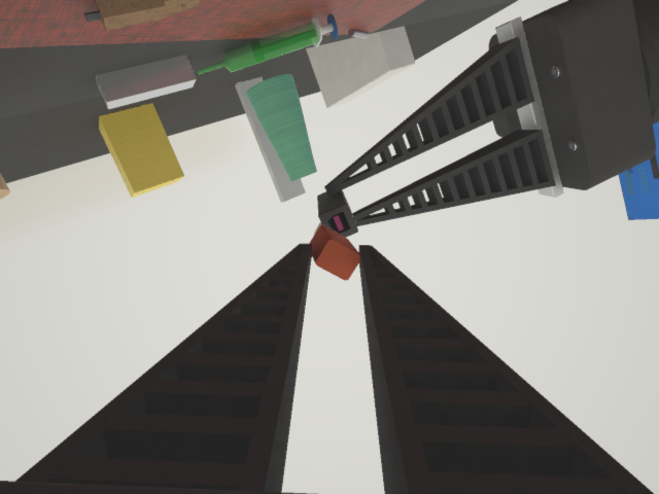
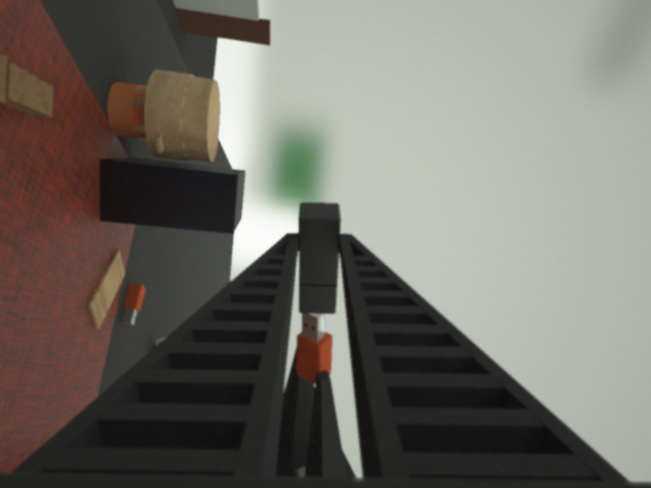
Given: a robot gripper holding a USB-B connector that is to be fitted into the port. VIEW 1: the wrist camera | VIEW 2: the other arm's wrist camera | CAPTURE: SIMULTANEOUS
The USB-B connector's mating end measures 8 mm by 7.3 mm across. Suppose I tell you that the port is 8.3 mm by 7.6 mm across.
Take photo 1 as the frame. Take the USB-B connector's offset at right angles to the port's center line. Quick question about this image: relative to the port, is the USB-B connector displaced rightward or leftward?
It's displaced leftward.
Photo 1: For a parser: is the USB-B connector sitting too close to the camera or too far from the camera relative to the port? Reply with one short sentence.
It is too far from the camera.
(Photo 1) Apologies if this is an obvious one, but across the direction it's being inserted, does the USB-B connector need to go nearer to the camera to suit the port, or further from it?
nearer
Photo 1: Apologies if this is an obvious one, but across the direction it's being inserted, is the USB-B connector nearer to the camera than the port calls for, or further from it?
further
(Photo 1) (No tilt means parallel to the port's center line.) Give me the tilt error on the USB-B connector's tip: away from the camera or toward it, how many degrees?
Away from the camera, 2°
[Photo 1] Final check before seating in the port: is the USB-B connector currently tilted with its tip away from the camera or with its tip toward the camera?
It is tilted with its tip 2° away from the camera.
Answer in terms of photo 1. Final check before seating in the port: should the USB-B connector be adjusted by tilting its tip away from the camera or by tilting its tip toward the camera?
It should be adjusted by tilting its tip 2° toward the camera.
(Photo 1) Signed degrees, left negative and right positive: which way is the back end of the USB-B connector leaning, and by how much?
+7°
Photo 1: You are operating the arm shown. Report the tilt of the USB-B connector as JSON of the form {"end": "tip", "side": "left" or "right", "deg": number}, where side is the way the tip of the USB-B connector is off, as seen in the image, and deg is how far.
{"end": "tip", "side": "left", "deg": 7}
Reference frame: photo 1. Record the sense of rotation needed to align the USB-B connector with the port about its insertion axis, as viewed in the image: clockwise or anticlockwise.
clockwise
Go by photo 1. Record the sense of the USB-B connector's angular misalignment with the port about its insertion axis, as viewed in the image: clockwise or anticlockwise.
anticlockwise
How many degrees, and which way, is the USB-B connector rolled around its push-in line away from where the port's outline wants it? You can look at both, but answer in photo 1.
35° counterclockwise.
